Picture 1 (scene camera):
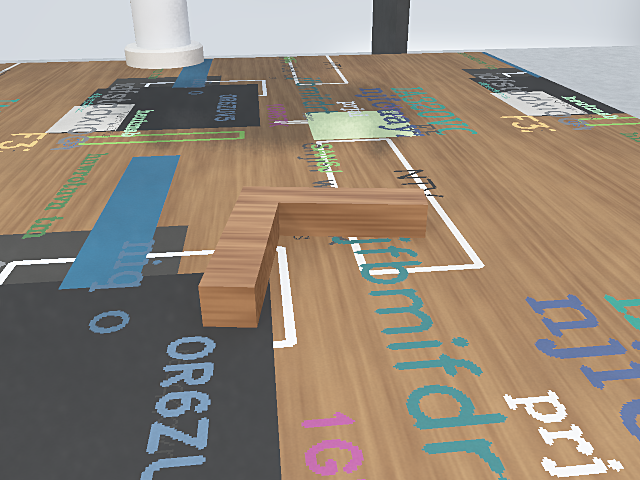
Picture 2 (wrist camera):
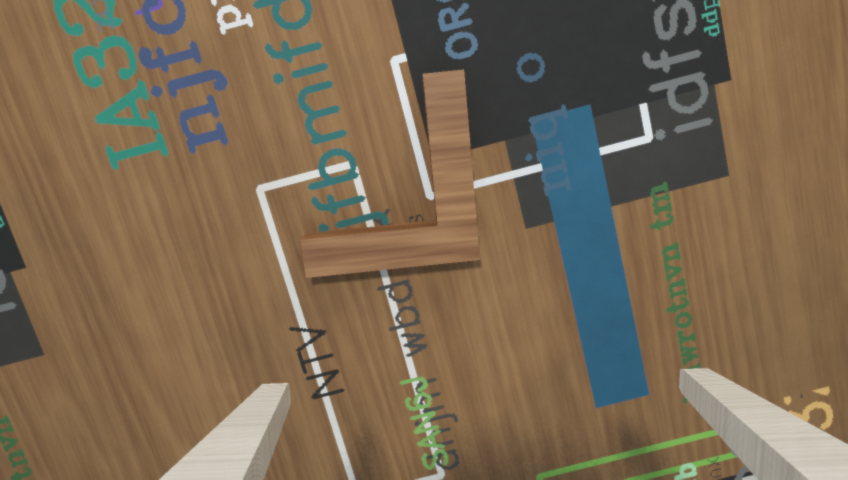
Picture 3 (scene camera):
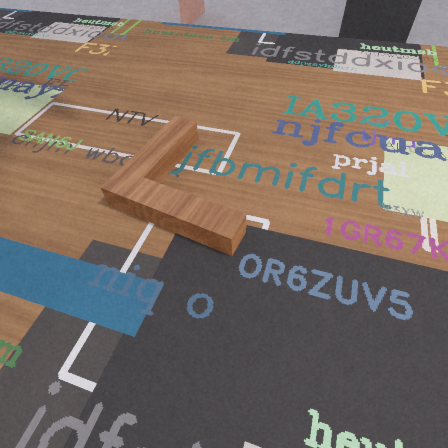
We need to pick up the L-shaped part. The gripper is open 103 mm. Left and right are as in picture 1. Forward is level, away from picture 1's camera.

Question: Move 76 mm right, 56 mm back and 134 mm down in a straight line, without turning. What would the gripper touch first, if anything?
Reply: Nothing
